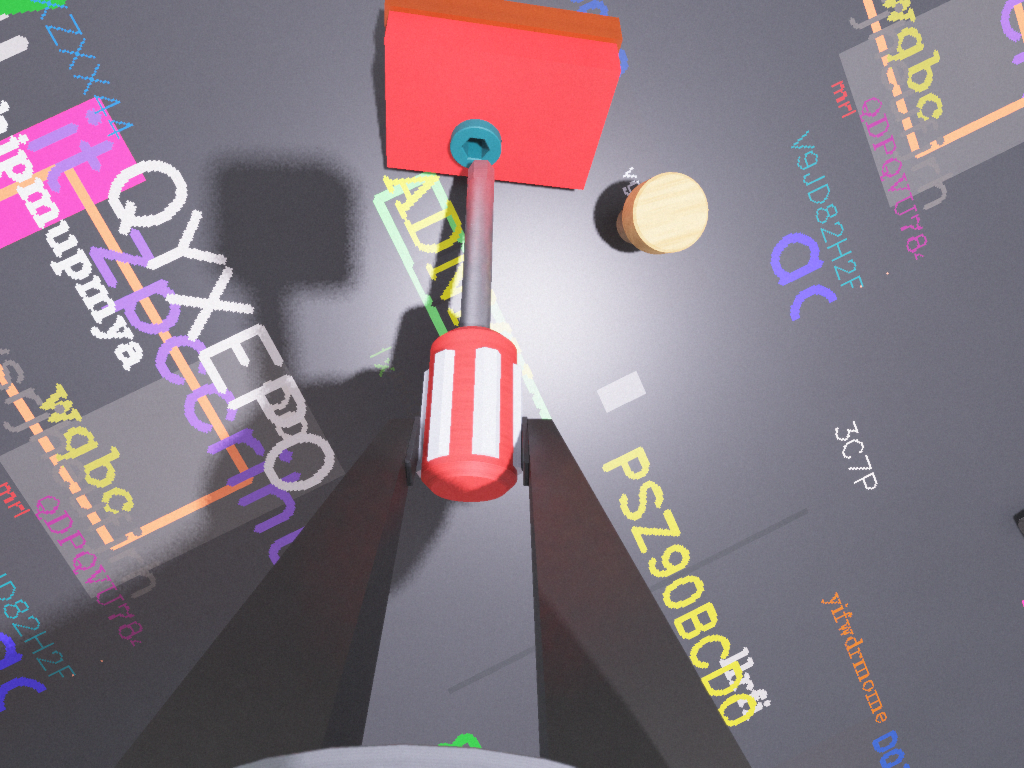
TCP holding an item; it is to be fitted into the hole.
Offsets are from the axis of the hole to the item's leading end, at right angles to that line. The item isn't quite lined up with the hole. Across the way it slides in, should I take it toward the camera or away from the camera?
toward

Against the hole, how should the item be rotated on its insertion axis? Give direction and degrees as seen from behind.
Clockwise 8°

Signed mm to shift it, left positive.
2 mm

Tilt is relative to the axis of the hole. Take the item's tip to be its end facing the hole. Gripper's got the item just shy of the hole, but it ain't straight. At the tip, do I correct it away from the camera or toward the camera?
Away

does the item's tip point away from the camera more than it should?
no

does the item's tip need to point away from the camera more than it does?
yes
